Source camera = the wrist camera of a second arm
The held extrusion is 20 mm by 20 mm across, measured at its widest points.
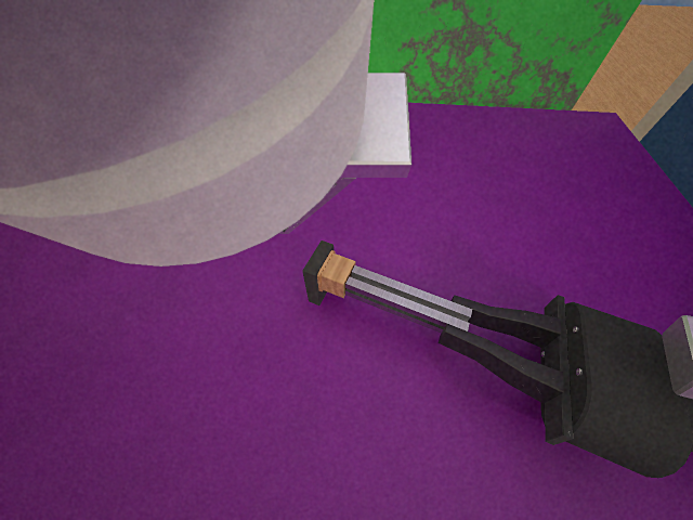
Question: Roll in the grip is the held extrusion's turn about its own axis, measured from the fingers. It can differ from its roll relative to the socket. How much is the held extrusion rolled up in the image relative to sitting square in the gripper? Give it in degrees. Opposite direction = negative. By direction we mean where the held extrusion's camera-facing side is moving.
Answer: -7

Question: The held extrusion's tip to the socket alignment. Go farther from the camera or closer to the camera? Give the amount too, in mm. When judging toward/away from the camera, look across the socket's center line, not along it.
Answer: Can't tell exactly from this view: probably between 10.0 mm closer and 12.0 mm farther. I'd look again from closer, or from another side.

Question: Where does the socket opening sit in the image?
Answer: [349, 279]

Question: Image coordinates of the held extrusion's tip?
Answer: [350, 280]

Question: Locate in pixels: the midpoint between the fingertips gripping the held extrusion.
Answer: [446, 318]

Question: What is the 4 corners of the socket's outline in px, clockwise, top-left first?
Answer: [354, 264], [353, 277], [344, 294], [344, 283]

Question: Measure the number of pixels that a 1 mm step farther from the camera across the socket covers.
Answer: 0.2

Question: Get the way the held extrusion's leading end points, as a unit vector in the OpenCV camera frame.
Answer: [-0.91, -0.34, 0.22]

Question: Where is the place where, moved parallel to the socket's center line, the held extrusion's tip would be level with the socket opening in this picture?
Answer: [349, 279]
